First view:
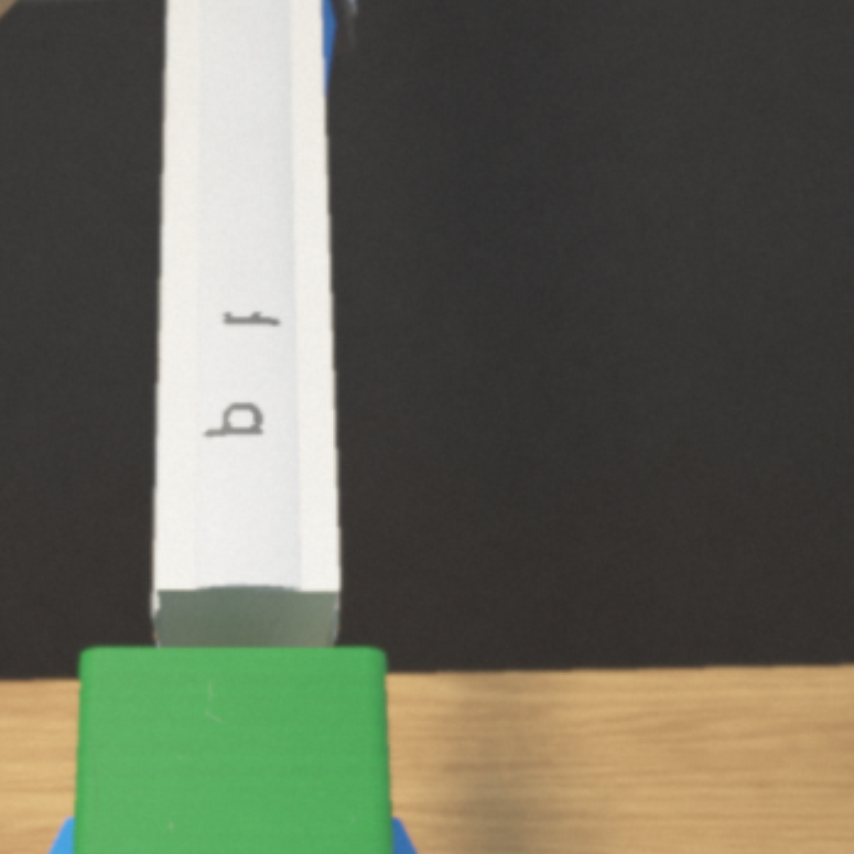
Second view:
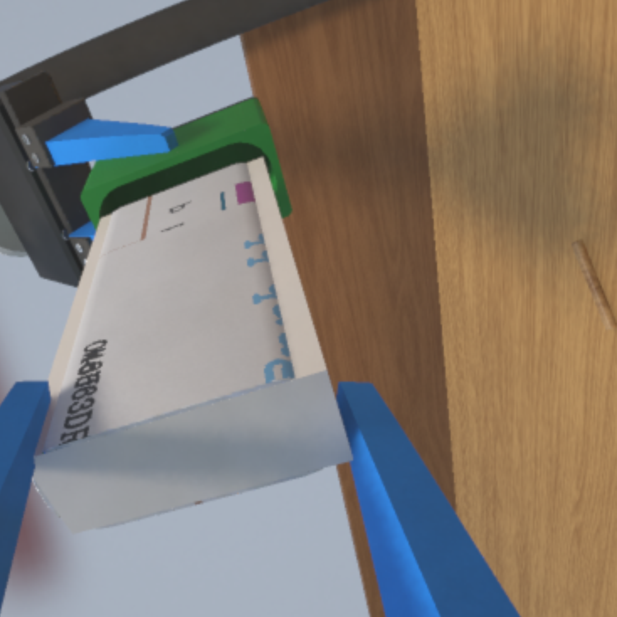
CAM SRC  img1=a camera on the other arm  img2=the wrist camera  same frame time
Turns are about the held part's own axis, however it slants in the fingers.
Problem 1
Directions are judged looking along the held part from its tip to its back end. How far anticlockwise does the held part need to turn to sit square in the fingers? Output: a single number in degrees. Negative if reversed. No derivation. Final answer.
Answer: 21
